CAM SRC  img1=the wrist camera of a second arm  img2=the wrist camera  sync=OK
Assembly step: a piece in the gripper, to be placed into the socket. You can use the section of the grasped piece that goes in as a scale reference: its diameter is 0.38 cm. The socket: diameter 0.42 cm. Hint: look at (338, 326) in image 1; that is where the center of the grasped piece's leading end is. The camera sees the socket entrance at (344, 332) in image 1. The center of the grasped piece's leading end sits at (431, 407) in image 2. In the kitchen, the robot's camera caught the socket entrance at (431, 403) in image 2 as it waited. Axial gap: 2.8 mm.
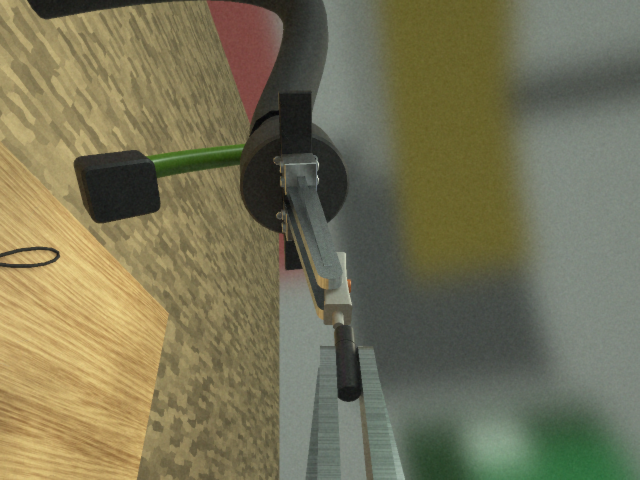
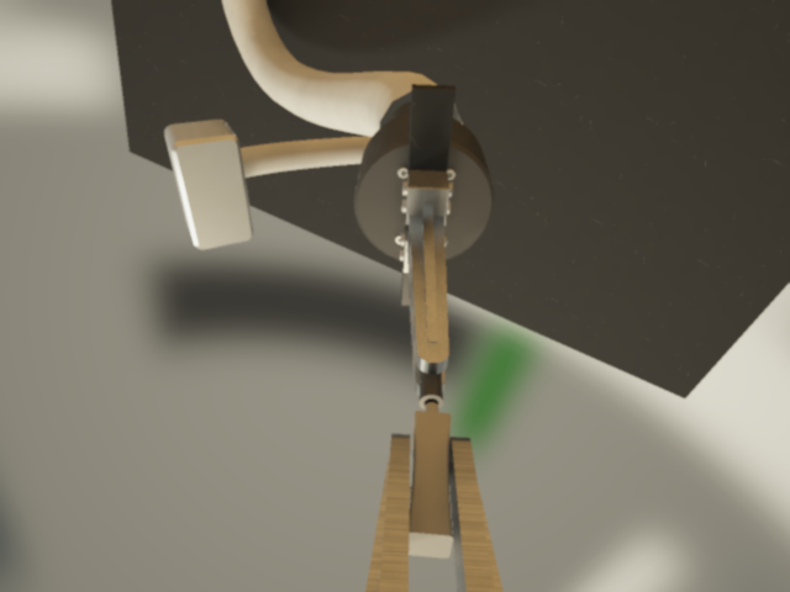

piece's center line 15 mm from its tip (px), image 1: (336, 296)
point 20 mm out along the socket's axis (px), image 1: (341, 295)
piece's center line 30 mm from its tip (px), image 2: (429, 513)
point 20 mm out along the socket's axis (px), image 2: (434, 468)
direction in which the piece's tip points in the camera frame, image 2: [0.08, -0.60, 0.80]
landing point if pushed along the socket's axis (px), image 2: (431, 398)
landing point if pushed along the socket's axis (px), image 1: (338, 332)
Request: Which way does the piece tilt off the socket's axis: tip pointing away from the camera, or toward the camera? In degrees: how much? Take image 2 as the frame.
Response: away, 1.4°
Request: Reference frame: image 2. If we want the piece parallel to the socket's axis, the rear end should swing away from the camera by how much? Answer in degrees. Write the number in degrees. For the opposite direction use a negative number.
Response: 1.4
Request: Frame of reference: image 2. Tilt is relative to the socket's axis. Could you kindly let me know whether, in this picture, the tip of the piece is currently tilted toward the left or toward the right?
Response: The tip is tilted toward the right.
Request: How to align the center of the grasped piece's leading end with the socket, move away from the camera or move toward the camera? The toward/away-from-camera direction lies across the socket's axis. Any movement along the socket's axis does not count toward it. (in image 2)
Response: away
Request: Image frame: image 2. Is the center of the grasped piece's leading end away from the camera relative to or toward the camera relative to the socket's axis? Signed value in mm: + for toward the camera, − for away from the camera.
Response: 1.8
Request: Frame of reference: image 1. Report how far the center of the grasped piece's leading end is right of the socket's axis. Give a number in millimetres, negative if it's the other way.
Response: -1.8
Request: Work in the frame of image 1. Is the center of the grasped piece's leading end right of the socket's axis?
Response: no
